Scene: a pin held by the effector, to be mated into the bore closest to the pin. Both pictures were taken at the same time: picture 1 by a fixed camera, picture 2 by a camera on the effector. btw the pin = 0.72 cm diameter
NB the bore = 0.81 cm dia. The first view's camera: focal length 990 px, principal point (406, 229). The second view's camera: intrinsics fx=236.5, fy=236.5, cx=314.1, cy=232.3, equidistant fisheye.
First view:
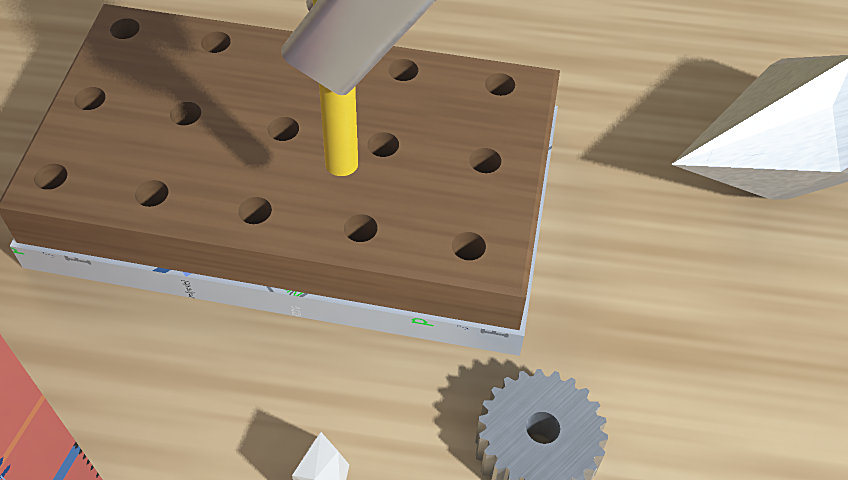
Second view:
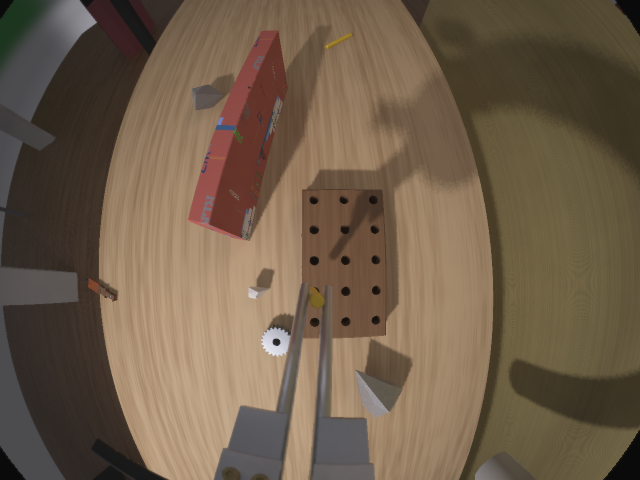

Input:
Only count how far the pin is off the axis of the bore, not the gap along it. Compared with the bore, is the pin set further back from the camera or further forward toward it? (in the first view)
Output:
Further forward
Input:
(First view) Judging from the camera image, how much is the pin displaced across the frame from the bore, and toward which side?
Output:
3.3 mm toward the left
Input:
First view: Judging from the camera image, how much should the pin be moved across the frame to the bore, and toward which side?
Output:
3.3 mm toward the right
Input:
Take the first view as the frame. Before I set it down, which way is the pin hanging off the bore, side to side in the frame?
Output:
Left
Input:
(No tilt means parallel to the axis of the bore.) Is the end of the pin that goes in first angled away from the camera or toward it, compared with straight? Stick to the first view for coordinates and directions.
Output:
toward
